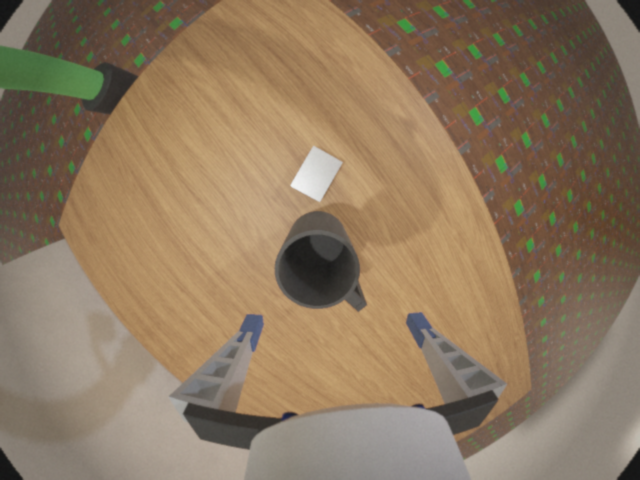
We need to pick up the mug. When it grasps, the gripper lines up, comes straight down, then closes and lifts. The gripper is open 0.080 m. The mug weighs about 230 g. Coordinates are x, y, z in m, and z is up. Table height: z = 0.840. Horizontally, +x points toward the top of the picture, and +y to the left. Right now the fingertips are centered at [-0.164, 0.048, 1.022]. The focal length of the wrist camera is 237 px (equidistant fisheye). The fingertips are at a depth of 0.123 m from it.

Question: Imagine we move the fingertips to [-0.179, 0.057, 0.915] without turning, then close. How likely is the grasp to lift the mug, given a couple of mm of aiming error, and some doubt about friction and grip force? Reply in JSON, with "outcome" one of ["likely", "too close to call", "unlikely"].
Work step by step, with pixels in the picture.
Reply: Open fingertips: [278, 270] and [359, 270]
Their height above the table: 0.075 m
Way in: clear.
The fingers overlap it by 0.030 m from their tips.
Width at the pads: 0.070 m
Once gripped, the pads press on it about 10° from head-on.
Weight: about 230 g
Center of mass: [321, 254], 0.007 m horizontally from the middle of where it's gripped
The pads can hold that.
Answer: {"outcome": "likely"}

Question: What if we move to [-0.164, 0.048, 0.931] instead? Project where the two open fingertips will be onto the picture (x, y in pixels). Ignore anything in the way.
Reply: [284, 262] and [373, 262]

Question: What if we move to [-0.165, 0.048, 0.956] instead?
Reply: [280, 274] and [379, 274]

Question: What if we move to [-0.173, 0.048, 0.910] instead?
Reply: [288, 263] and [368, 263]

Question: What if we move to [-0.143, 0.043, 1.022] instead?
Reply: [268, 286] and [420, 285]

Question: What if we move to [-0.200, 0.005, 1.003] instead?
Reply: [336, 347] and [441, 338]

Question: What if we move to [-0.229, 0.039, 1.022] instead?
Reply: [288, 392] and [400, 388]

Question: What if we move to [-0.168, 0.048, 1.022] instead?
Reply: [264, 325] and [405, 323]

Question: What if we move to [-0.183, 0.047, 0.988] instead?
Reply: [276, 315] and [387, 314]
